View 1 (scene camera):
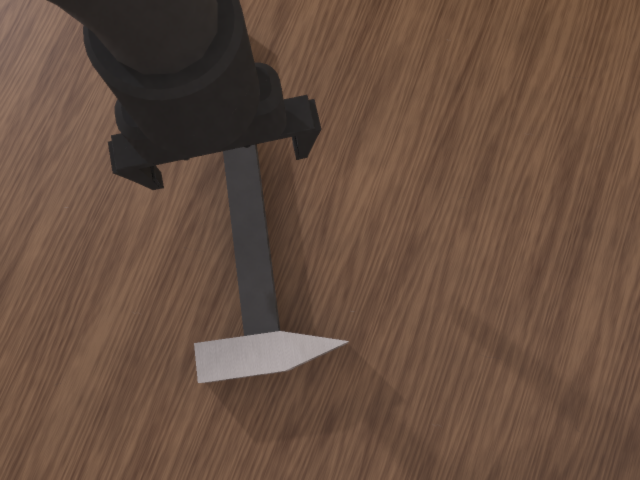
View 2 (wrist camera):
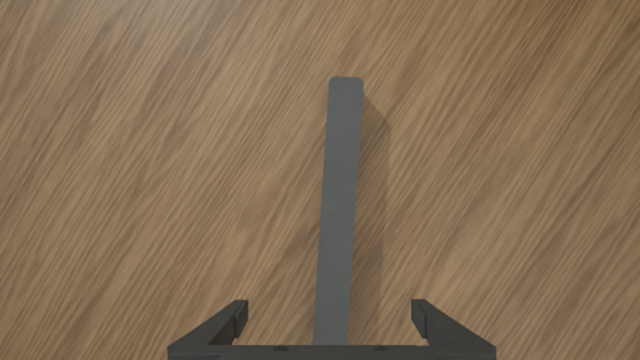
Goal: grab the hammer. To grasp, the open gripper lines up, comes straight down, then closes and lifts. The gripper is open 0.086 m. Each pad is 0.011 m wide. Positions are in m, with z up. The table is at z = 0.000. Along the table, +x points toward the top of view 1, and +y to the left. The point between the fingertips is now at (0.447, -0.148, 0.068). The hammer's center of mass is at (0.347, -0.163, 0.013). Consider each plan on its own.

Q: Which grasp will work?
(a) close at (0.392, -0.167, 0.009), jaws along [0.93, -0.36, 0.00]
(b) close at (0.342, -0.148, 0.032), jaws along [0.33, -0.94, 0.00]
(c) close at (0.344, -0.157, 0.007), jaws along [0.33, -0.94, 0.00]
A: (c)

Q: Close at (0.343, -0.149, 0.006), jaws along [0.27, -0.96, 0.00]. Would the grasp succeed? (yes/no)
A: yes

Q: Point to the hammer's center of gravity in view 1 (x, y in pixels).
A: (257, 328)

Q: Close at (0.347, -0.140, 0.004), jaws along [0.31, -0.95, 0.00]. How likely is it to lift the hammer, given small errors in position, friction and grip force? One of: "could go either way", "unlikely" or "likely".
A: likely

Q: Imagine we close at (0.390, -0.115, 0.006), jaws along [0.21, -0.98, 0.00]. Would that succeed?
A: No

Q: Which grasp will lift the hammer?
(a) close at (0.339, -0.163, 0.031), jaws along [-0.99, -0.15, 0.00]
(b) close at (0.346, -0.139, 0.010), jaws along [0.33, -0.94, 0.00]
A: (b)
